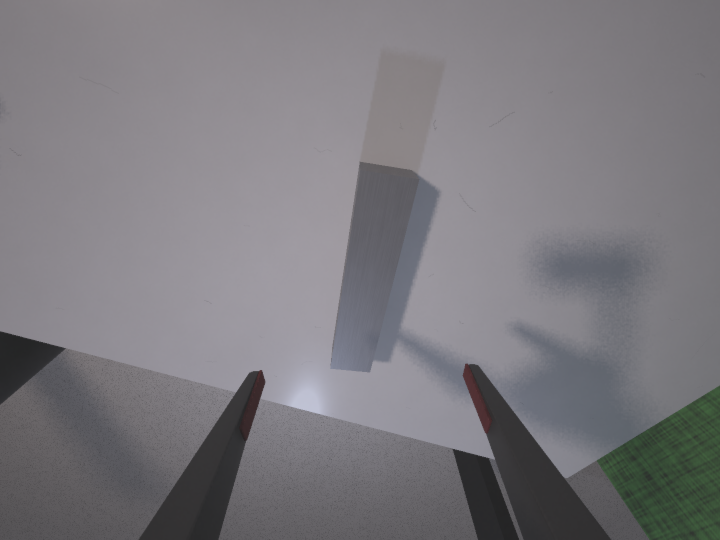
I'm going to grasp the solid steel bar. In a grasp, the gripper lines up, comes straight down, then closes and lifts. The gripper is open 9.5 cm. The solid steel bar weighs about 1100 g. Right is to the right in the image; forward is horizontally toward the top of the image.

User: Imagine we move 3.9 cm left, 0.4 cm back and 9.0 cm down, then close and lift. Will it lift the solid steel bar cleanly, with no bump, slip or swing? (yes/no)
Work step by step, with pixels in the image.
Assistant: Open fingertips: (244, 281) and (371, 277)
Their height above the table: 0.7 cm
Way in: a finger hits the solid steel bar at (374, 295).
Answer: no
